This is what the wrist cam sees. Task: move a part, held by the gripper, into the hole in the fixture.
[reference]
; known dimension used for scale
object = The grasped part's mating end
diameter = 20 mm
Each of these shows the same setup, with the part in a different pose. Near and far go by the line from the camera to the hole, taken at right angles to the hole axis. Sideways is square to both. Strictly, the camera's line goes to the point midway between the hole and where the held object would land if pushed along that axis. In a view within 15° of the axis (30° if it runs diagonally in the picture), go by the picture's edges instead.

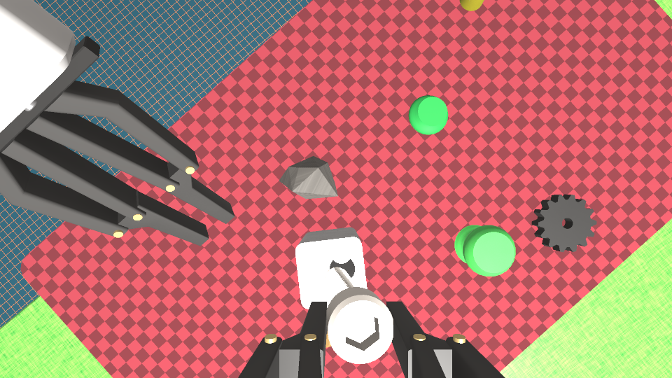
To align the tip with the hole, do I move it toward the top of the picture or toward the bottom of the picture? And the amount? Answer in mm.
Up, 7.1 mm

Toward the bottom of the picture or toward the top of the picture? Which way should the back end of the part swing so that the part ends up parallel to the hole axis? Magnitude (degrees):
Down, 3°

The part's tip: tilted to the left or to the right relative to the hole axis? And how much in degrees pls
Left, 6°

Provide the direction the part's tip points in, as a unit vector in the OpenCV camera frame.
[-0.11, 0.06, 0.99]

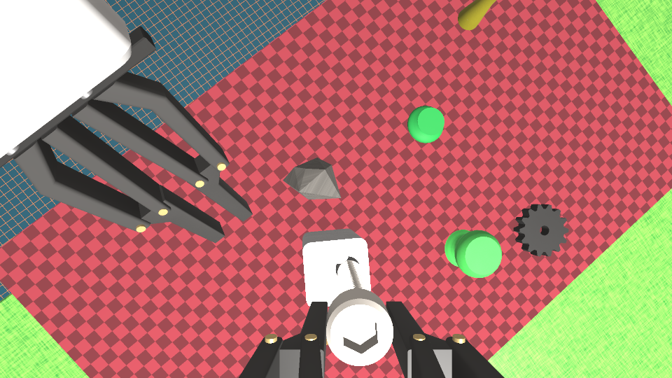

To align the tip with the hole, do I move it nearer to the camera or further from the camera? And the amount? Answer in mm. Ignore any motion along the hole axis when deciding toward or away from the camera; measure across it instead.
Further, 0.1 mm

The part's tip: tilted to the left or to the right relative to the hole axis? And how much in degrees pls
Right, 5°

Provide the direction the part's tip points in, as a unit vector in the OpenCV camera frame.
[0.00, 0.00, 1.00]

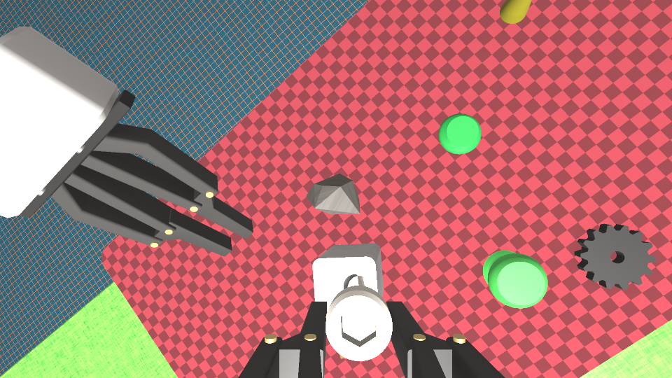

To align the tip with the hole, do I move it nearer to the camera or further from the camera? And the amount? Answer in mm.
Further, 4.9 mm

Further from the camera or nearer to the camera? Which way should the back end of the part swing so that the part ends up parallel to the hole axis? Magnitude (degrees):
Further, 10°

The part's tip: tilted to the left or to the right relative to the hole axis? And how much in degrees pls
Left, 3°

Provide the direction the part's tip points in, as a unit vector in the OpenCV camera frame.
[0.08, 0.14, 0.99]

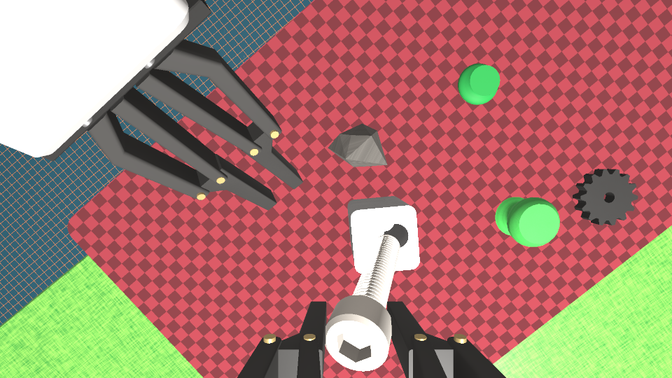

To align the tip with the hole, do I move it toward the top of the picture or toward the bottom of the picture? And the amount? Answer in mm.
Up, 3.5 mm

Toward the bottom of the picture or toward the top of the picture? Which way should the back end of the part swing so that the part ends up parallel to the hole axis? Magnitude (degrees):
Up, 10°

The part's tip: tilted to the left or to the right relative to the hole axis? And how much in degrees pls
Right, 17°

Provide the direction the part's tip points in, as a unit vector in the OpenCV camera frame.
[0.29, -0.26, 0.92]

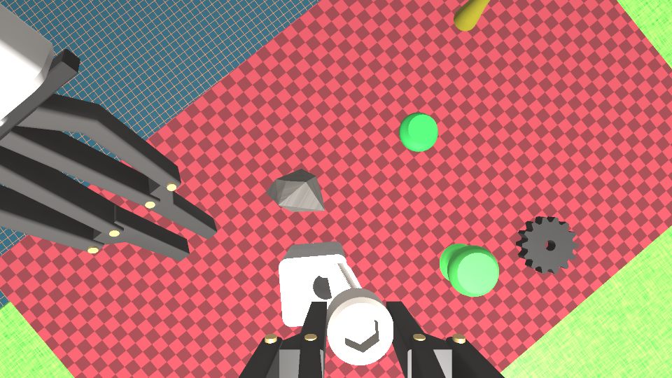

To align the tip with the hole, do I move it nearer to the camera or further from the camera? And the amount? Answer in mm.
Further, 8.6 mm

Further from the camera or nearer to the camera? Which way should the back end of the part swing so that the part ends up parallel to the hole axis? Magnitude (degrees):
Further, 1°

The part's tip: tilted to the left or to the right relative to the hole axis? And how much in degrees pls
Left, 3°

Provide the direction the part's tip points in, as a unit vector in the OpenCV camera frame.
[-0.08, 0.02, 1.00]

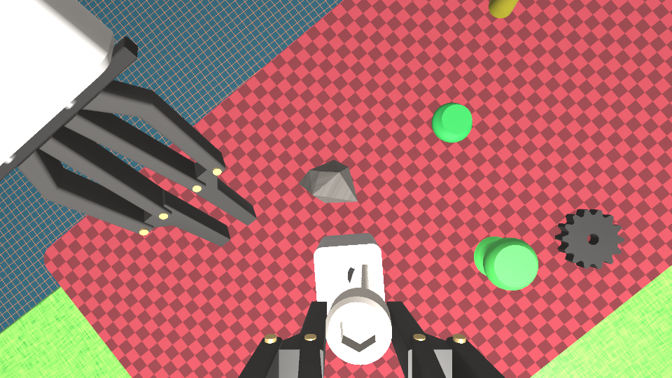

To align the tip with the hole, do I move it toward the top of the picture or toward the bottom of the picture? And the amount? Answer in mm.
0.0 mm

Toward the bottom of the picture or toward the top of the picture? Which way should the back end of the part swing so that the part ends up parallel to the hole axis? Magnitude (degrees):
Down, 1°

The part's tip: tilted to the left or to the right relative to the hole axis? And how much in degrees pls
Right, 5°

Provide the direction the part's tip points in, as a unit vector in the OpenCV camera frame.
[0.12, 0.03, 0.99]

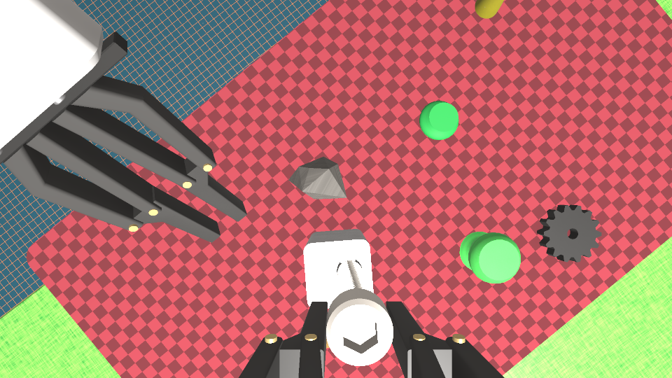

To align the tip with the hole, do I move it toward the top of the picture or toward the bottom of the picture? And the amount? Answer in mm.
0.0 mm

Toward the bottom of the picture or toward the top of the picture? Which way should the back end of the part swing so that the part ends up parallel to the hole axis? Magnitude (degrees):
0°

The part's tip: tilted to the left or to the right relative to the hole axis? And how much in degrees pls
0°

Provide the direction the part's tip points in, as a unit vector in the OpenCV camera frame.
[0.00, 0.00, 1.00]

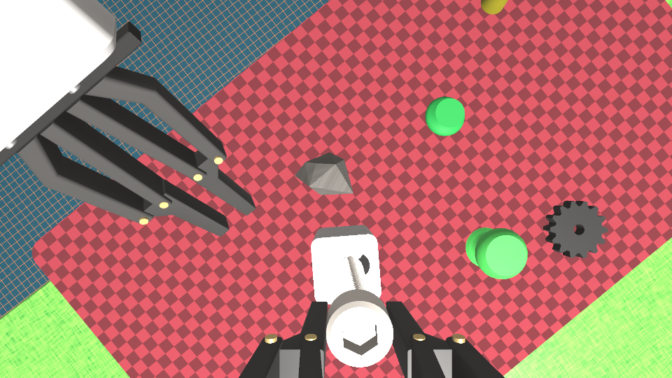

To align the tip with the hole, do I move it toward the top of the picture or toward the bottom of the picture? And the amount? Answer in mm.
Up, 0.8 mm

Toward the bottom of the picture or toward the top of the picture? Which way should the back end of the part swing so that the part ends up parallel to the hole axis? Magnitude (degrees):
Up, 2°

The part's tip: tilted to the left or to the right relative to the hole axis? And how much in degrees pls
0°

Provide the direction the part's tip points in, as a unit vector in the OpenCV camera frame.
[0.00, -0.04, 1.00]
